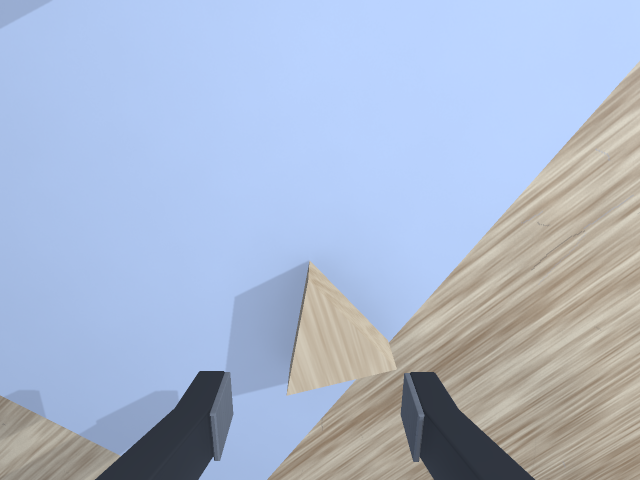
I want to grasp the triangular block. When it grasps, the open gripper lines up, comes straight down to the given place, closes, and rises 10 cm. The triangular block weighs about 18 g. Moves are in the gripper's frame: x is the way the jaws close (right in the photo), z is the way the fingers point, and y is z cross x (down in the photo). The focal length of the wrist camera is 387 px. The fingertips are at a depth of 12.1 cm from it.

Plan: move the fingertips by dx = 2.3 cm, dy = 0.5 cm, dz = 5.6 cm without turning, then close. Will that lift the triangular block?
No
